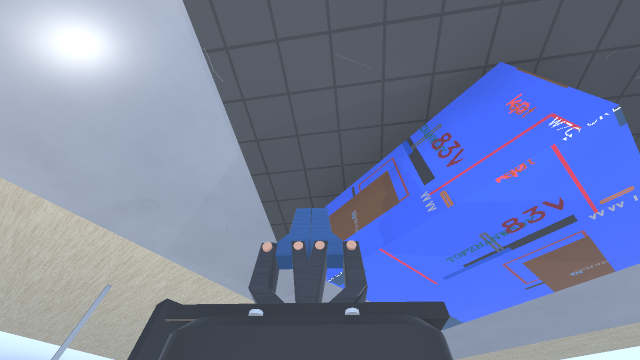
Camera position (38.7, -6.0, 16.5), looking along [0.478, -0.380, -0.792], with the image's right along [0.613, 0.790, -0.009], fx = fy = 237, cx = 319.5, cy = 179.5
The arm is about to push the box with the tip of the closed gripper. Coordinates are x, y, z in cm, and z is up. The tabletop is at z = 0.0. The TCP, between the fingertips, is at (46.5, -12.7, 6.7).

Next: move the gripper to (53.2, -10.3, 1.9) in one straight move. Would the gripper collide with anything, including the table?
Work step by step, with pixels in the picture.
Path of the gripper's tip: (312, 215) to (386, 206)
Height above the table: 6.7 cm to 1.9 cm
After 3.0 cm, a finger hits the box at (381, 247).
Answer: Yes

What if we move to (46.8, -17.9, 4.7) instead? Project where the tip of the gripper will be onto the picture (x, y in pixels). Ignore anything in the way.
(261, 227)

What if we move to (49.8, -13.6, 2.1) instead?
(330, 202)

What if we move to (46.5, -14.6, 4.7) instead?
(291, 206)

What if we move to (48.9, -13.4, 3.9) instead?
(326, 209)
